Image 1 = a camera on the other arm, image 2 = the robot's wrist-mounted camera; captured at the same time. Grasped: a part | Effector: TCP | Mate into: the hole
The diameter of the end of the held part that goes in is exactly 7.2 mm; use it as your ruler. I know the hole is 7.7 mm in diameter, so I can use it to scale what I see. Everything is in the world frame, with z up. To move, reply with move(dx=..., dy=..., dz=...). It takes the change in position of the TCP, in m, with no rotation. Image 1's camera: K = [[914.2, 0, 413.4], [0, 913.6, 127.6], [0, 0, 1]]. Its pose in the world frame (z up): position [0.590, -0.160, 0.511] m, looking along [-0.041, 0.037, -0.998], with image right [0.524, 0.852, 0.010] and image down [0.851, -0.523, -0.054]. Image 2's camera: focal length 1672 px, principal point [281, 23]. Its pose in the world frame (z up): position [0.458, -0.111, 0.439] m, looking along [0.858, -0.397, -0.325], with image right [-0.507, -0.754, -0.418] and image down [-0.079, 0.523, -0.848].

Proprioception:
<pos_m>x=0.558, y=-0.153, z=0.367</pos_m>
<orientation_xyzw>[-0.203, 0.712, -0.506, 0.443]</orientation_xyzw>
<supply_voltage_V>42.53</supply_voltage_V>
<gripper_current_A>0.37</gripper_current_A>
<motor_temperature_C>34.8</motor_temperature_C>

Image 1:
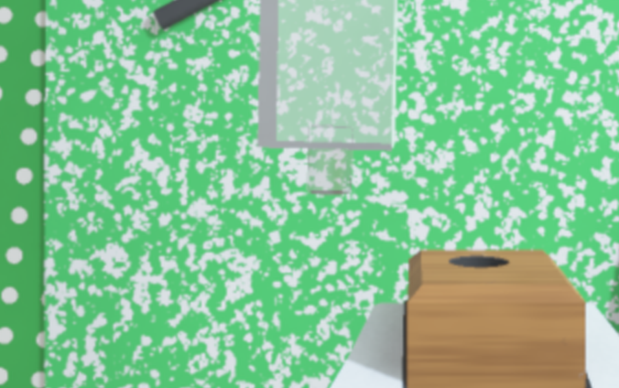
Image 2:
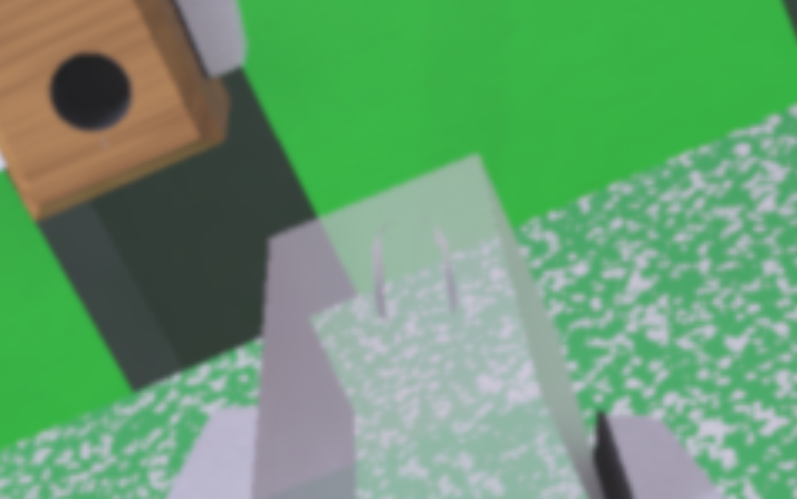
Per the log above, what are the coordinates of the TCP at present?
x=0.558, y=-0.153, z=0.367
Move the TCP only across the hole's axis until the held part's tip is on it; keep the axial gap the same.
move(dx=0.014, dy=0.017, dz=0.025)
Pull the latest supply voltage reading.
42.53 V
